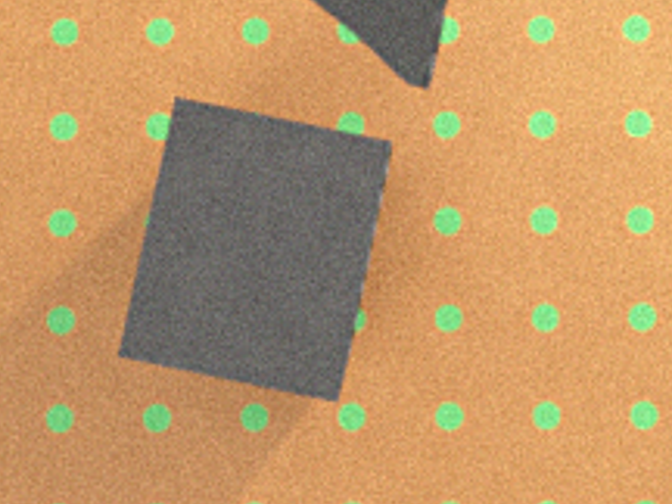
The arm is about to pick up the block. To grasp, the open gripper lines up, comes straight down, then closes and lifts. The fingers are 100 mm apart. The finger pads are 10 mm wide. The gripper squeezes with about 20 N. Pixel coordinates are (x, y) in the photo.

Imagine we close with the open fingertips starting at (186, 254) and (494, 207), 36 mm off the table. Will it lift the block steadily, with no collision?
No.
